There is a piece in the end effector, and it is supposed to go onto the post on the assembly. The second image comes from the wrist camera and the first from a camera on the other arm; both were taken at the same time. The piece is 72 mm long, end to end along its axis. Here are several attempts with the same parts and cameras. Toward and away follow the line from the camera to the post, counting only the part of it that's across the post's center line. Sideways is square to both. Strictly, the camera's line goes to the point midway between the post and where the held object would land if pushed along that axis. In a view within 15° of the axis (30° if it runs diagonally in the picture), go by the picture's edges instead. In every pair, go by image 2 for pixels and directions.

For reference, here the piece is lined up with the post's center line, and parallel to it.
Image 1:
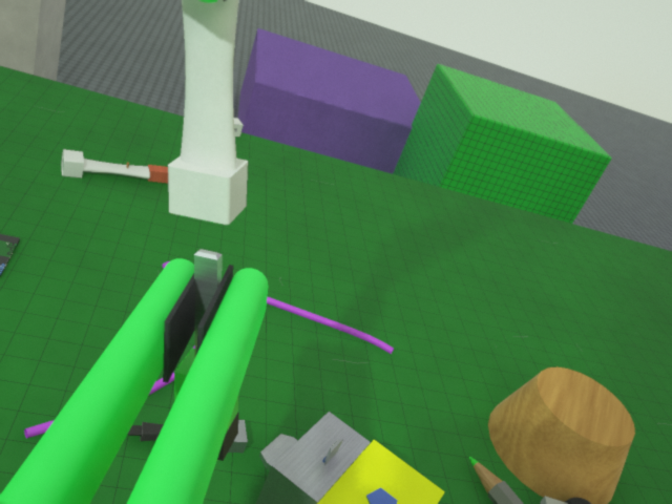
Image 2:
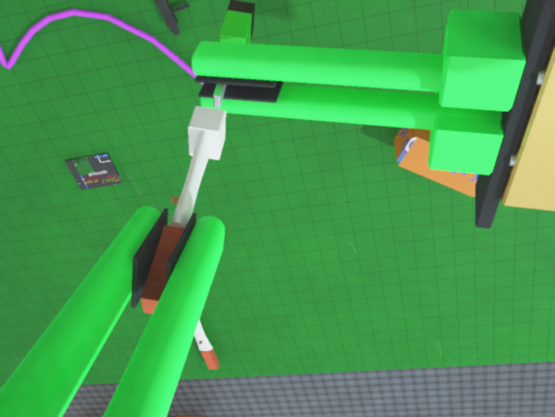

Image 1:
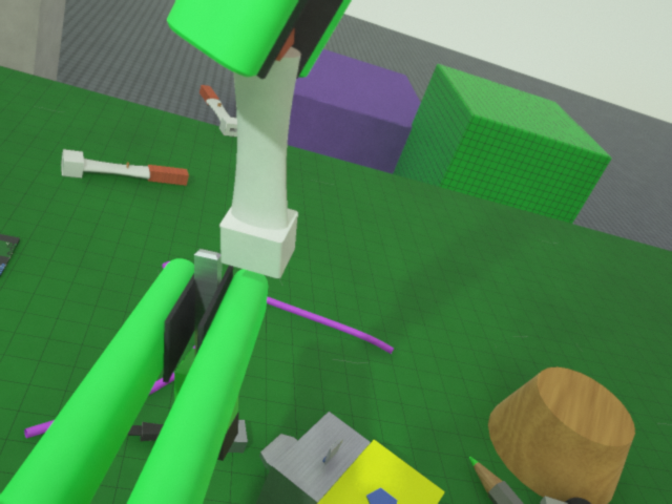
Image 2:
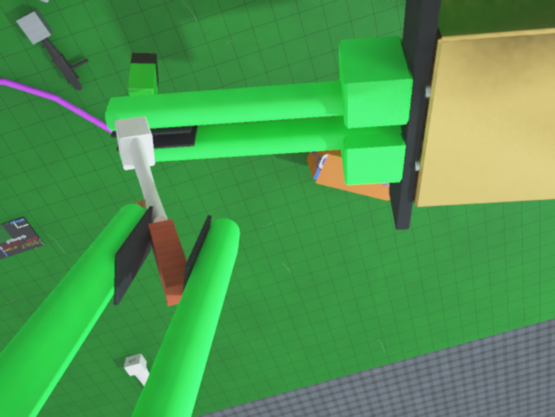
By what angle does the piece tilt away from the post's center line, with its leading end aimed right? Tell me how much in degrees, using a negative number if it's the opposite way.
-13.4
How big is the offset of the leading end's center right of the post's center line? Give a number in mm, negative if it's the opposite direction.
-2.2
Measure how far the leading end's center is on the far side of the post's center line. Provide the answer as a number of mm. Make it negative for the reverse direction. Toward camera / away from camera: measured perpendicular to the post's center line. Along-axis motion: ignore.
-11.4
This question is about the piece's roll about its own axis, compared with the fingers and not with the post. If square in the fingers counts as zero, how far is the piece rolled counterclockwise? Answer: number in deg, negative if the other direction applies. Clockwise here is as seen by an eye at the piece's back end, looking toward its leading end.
2.0
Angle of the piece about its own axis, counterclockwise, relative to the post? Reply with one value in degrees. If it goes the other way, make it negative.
0.0
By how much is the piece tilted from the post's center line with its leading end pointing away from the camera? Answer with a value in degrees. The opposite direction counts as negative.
6.8
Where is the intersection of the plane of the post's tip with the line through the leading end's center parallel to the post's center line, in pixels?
[132, 130]

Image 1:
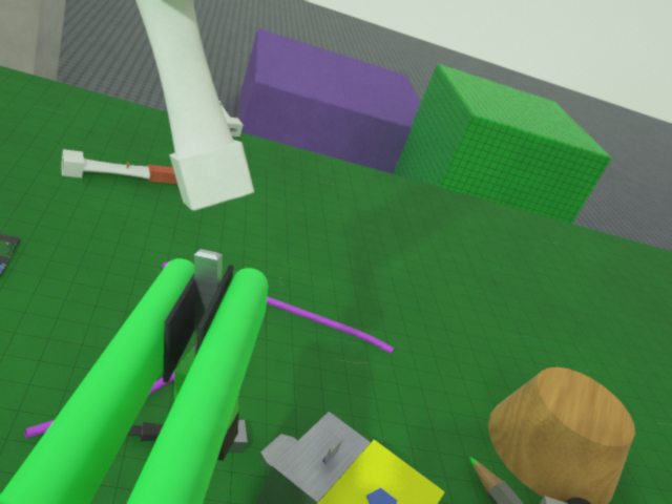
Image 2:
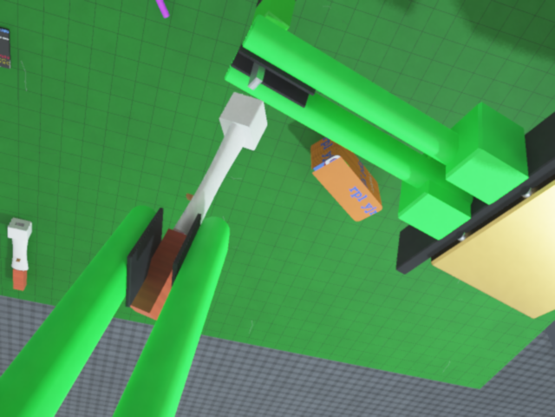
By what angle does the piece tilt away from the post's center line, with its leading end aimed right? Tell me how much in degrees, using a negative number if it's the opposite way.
11.7
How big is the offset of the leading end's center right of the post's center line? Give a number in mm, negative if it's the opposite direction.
0.9
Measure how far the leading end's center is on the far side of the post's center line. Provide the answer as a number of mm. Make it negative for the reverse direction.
-2.1
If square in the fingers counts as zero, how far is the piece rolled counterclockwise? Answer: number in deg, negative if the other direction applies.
8.6
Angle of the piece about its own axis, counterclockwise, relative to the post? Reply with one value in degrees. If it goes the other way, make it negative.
38.3
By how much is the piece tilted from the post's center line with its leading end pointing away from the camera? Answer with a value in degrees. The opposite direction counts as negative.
-15.6
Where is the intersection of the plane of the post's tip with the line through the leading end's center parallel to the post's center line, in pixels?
[258, 81]

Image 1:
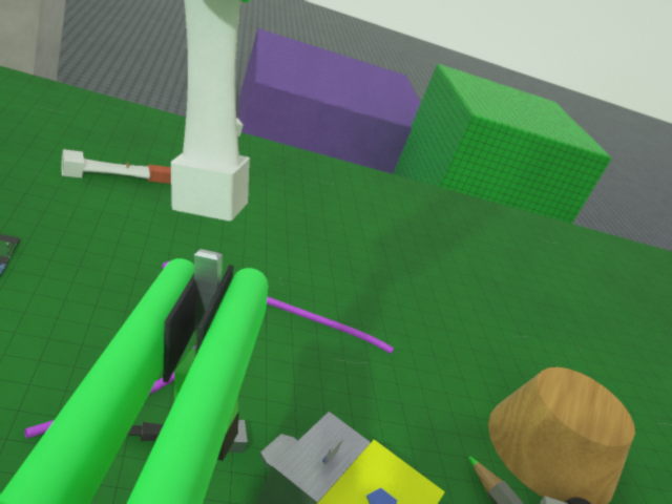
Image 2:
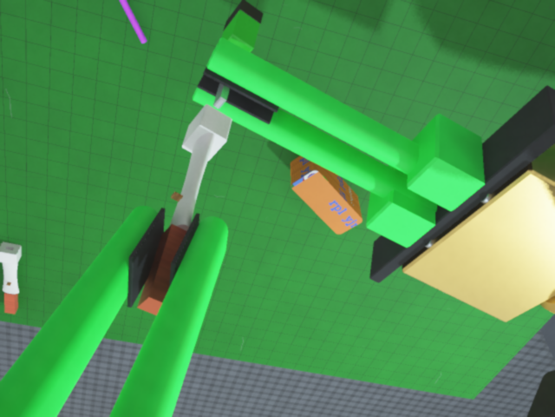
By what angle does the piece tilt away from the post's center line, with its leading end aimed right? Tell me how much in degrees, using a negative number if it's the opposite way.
0.0
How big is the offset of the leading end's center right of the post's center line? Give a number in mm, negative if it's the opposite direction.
-1.2
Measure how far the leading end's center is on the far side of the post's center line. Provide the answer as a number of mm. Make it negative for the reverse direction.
-0.4
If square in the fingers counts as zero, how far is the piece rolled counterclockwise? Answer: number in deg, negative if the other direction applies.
-29.3
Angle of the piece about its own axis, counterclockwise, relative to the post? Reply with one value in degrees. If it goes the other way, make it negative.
1.0
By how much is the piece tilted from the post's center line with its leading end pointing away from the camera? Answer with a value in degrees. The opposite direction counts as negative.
0.0
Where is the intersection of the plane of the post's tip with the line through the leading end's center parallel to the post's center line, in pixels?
[216, 102]

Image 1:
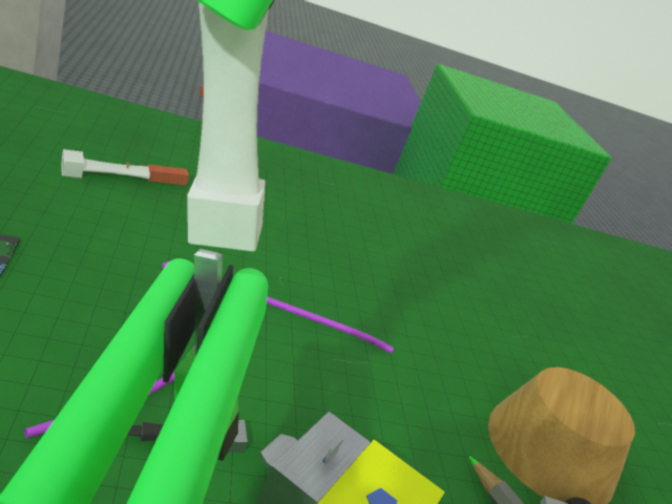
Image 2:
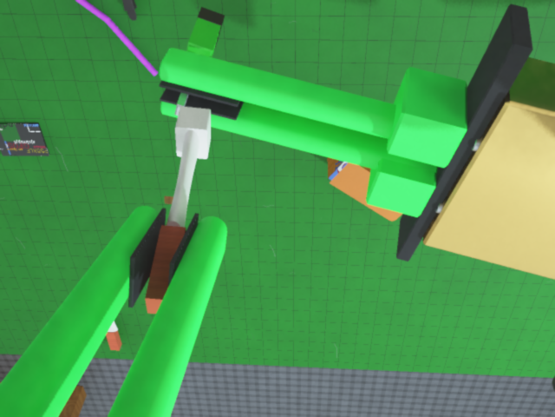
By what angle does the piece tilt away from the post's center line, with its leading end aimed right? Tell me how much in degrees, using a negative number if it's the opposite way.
-4.5
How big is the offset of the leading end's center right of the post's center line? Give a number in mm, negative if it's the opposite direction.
6.9
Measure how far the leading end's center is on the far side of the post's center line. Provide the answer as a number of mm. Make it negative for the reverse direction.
-7.4
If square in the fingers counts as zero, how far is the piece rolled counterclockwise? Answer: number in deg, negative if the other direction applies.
0.1
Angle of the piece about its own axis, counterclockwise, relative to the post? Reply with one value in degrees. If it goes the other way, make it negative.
12.7
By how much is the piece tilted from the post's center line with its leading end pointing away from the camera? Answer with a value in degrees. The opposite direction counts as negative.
2.8
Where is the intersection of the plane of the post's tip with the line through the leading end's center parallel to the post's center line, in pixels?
[201, 104]

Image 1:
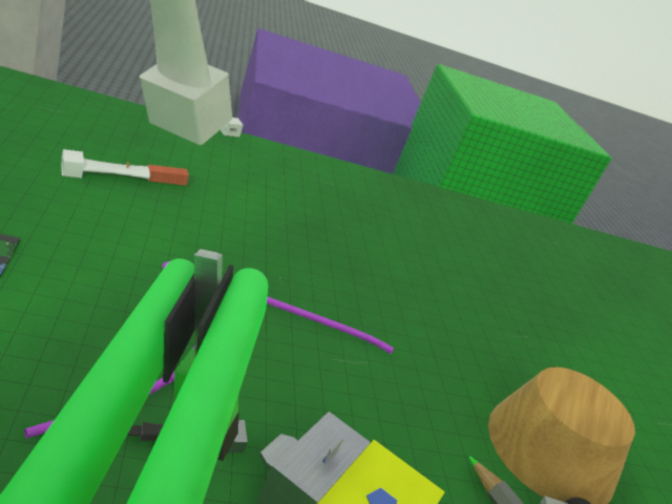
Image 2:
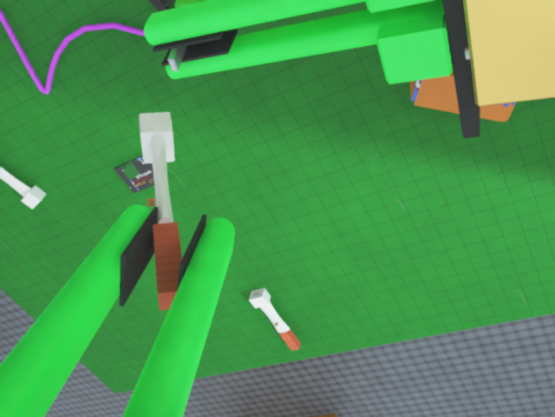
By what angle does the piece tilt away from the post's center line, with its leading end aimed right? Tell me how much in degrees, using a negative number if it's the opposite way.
-15.0
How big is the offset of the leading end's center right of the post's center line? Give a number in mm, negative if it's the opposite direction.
2.0
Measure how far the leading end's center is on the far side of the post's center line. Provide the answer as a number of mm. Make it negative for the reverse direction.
3.3
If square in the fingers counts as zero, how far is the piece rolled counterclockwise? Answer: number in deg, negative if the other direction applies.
1.1
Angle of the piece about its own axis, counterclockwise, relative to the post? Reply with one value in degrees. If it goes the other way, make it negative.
-15.4
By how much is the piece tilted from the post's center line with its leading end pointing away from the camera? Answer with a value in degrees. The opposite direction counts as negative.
12.5
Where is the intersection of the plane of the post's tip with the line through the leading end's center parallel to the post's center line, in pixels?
[175, 74]
